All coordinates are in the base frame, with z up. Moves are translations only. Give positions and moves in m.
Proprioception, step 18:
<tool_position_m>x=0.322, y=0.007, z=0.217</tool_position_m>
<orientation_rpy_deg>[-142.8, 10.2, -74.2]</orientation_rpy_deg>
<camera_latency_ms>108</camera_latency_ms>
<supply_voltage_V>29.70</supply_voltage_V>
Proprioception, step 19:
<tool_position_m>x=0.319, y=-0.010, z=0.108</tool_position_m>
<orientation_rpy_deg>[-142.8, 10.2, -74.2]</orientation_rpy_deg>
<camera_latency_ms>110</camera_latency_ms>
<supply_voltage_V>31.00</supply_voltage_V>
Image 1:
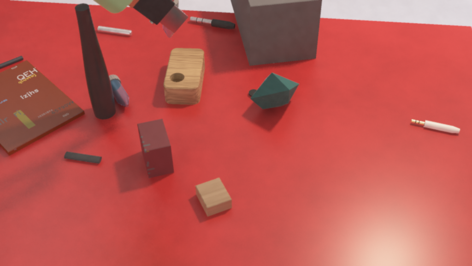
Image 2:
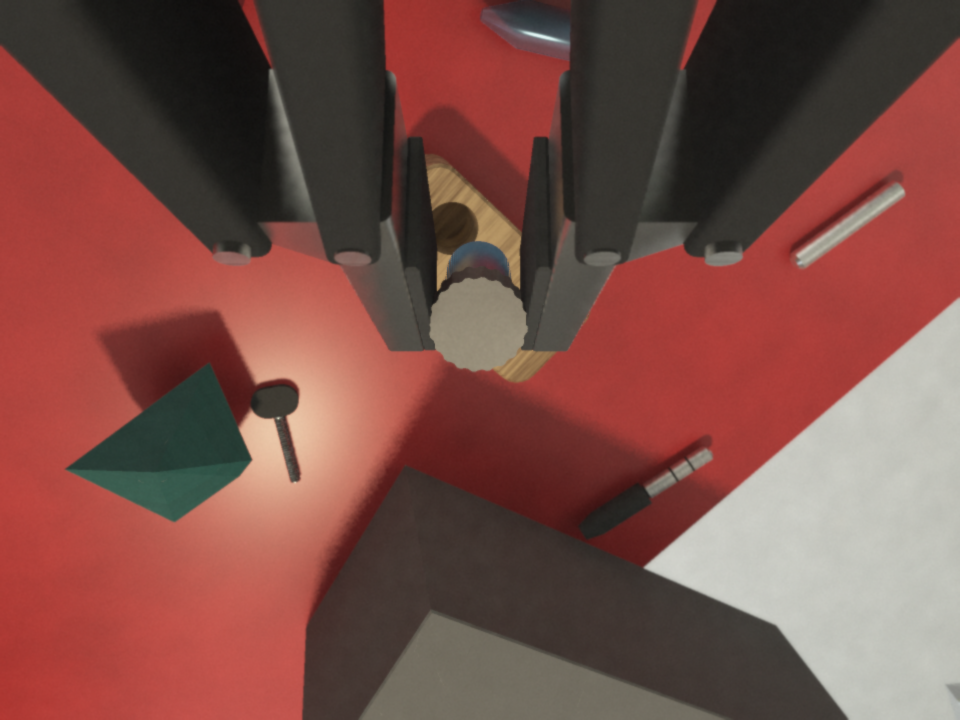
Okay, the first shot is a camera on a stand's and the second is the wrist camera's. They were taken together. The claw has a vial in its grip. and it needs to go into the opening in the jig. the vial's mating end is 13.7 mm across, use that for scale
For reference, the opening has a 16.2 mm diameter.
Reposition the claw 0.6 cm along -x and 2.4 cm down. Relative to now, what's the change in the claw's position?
x=-0.006, y=0.000, z=-0.024
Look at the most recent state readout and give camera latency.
110 ms
